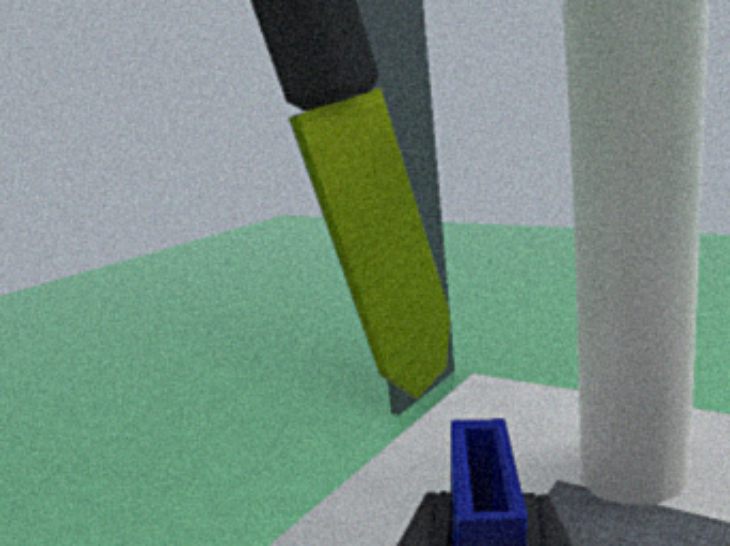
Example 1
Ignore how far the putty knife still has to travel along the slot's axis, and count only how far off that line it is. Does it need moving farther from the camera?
No.
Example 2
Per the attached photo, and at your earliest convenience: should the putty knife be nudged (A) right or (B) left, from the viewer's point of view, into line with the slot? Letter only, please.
A
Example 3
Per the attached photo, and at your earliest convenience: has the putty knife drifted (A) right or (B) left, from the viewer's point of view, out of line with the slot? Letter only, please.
B
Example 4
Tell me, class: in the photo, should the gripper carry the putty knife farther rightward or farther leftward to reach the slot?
It should carry it farther rightward.
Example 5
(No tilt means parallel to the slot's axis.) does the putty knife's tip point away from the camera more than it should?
yes
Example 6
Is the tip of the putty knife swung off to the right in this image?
Yes.
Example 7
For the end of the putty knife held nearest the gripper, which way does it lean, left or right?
left
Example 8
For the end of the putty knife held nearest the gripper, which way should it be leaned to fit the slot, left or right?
right
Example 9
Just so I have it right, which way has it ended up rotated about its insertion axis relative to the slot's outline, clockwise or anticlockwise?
Clockwise
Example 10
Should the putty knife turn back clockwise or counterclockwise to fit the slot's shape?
counterclockwise
